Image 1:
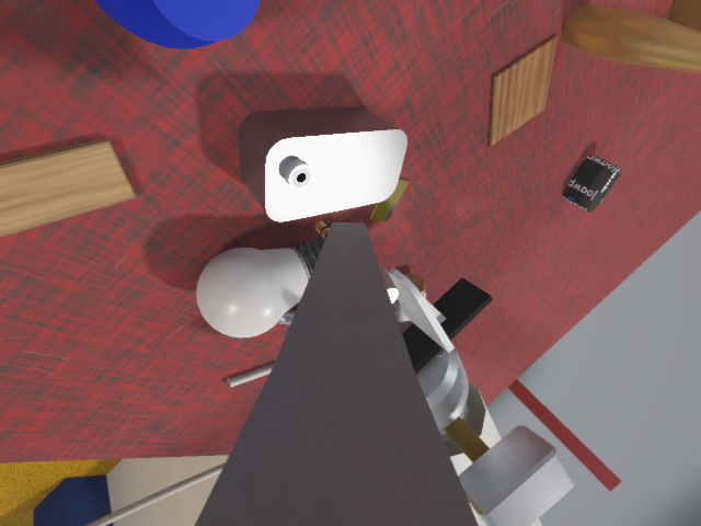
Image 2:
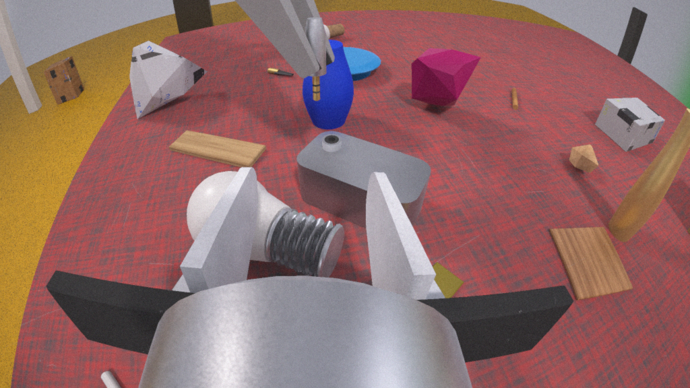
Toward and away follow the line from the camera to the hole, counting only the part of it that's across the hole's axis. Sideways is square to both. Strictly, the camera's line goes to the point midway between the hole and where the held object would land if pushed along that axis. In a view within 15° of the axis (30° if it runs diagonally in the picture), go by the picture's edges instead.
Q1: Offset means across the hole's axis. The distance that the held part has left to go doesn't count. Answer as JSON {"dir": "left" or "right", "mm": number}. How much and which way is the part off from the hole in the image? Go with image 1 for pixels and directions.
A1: {"dir": "left", "mm": 7}
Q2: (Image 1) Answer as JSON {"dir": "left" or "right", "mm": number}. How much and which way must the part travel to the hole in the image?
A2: {"dir": "right", "mm": 7}
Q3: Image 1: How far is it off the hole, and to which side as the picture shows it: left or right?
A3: 7 mm to the left
